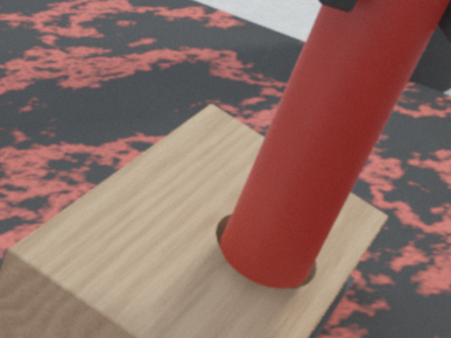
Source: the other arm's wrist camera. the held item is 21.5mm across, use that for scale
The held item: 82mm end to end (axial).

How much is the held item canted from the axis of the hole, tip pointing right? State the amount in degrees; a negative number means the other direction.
3
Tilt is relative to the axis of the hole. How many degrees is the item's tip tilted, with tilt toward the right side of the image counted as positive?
3°
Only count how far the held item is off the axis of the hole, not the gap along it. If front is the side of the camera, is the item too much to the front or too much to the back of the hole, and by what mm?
Too much to the front, 5.2 mm.
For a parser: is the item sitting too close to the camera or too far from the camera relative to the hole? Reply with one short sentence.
It is too close to the camera.
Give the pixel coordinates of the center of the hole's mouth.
(266,249)
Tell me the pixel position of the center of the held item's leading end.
(264,256)
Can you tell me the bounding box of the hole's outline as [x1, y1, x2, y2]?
[215, 212, 316, 288]
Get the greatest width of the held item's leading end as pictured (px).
94
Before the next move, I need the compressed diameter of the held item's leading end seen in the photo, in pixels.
54
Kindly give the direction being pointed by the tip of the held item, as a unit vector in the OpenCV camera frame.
[-0.34, 0.74, 0.58]
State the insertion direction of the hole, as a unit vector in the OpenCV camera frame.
[-0.40, 0.72, 0.57]
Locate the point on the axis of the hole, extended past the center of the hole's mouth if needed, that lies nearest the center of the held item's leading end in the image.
(269,244)
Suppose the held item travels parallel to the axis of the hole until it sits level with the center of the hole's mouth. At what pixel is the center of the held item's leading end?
(262,260)
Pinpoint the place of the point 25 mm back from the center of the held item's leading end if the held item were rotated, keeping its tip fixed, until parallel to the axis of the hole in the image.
(312,171)
